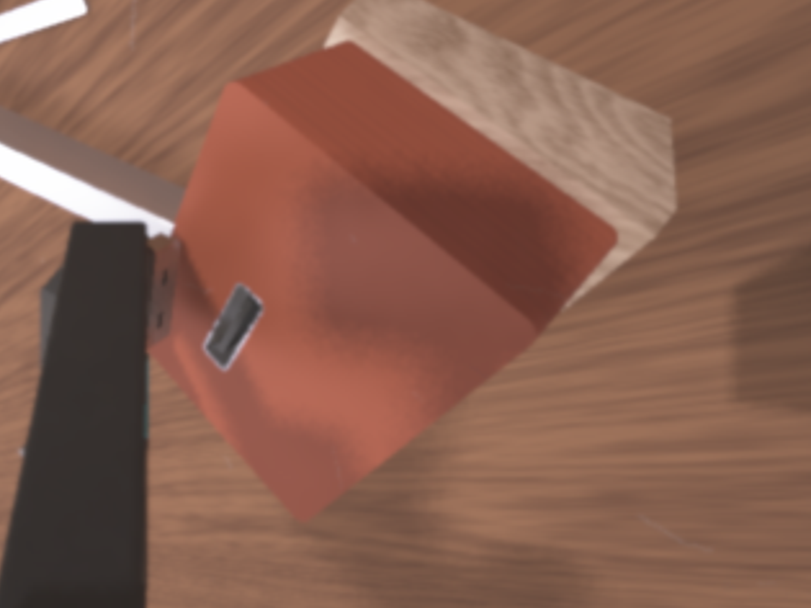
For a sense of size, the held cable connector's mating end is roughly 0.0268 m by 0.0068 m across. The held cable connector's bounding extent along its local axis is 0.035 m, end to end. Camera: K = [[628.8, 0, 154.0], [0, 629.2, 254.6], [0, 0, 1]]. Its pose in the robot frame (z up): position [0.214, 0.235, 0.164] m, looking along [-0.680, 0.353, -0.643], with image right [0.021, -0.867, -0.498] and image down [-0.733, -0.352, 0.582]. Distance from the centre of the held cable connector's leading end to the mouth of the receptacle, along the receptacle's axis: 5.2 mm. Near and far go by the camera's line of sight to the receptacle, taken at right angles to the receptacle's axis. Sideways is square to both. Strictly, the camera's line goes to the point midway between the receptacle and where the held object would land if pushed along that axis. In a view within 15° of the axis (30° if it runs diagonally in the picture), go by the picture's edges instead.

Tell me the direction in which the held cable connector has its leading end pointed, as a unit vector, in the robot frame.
[-0.22, -0.20, -0.95]
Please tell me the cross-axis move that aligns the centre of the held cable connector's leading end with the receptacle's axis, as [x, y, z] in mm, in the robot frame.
[-3.9, -16.6, 5.5]
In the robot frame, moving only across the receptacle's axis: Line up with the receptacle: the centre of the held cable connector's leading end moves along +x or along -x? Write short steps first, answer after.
Move toward the bottom of the picture ≈ 16.9 mm, along [-0.53, -0.79, 0.29]
Move to the far side ≈ -6.0 mm, along [-0.84, 0.53, -0.10]
x: 16.9 × -0.53 + -6.0 × -0.84 = -3.9 mm
So: -x
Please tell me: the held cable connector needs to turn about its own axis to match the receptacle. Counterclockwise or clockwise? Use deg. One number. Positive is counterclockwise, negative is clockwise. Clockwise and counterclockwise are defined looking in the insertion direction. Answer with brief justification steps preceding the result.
Across its leading end, its midline runs from [153, 280] to [175, 291]
Matched to the receptacle, that would run from [155, 276] to [174, 295]
So it's rolled about 20° counterclockwise
So: -20
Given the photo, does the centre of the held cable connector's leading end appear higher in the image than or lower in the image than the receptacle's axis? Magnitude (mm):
Higher, 16.9 mm
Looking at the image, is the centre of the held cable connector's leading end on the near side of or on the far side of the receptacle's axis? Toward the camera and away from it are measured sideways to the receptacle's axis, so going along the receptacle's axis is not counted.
Far side
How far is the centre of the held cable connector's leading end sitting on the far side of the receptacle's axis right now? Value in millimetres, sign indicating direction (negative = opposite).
6.0
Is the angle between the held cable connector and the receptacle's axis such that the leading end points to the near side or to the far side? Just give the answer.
Far side
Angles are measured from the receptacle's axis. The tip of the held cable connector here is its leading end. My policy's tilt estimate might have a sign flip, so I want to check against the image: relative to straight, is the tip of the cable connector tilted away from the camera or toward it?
The tip is tilted away from the camera.
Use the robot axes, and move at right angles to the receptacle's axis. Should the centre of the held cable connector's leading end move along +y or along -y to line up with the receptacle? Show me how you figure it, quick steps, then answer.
Move toward the bottom of the picture ≈ 16.9 mm, along [-0.53, -0.79, 0.29]
Move to the far side ≈ -6.0 mm, along [-0.84, 0.53, -0.10]
y: 16.9 × -0.79 + -6.0 × 0.53 = -16.5 mm
So: -y
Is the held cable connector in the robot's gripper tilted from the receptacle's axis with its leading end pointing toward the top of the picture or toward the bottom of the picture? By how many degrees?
0°
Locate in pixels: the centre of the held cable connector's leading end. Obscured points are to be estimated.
[164, 285]
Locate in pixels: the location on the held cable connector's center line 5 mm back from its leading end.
[151, 293]
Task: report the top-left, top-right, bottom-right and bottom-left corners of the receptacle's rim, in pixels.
[239, 282], [263, 306], [224, 370], [204, 348]
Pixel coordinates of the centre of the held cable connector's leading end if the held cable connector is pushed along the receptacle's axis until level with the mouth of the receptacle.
[180, 276]
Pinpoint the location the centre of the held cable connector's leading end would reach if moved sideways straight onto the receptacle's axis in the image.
[216, 339]
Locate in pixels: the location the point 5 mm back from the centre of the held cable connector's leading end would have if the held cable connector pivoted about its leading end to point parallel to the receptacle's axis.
[149, 294]
